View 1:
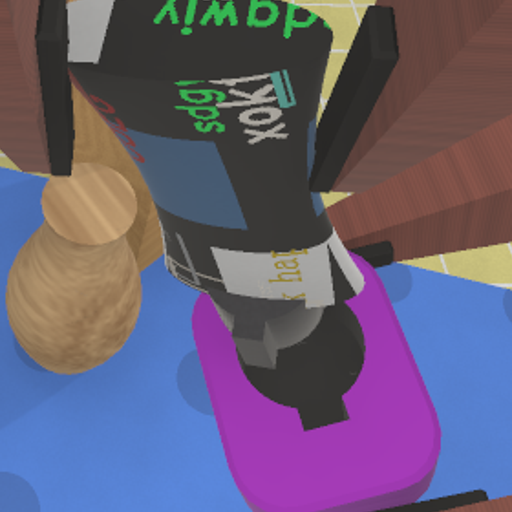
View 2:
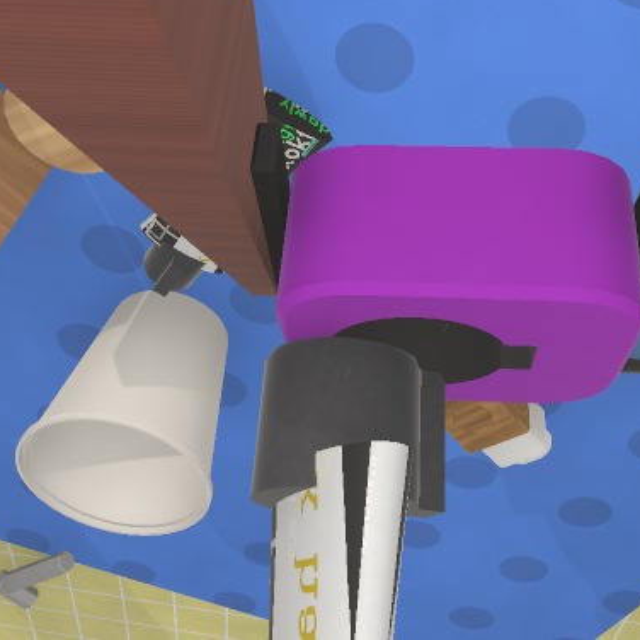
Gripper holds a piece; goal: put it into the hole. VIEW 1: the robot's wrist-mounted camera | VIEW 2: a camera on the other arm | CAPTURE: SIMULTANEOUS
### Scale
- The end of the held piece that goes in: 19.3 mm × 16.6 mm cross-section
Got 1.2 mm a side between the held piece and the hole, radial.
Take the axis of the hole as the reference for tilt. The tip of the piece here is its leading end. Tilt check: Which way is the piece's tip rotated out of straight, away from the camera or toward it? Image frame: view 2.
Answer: The tip is rotated 2.4° toward the camera.

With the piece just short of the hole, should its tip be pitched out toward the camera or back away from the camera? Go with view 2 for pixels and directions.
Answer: Back away from the camera

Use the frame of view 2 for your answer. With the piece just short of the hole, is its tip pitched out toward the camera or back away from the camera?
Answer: Out toward the camera

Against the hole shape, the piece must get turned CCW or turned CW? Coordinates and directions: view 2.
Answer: CCW

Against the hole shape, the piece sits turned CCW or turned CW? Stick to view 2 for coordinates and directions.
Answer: CW

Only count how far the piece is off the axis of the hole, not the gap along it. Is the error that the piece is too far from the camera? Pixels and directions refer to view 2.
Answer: Yes

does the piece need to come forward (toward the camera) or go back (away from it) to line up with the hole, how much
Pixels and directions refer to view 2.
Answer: forward, 2.4 mm

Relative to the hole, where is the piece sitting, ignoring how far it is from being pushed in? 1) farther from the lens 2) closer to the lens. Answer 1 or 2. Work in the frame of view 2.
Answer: 1

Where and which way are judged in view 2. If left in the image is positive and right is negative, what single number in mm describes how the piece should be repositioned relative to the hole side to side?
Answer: -7.7 mm

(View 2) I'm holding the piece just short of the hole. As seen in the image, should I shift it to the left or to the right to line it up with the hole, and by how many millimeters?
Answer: To the right, 7.7 mm

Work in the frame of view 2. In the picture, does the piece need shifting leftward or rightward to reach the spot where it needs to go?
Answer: It needs shifting rightward.
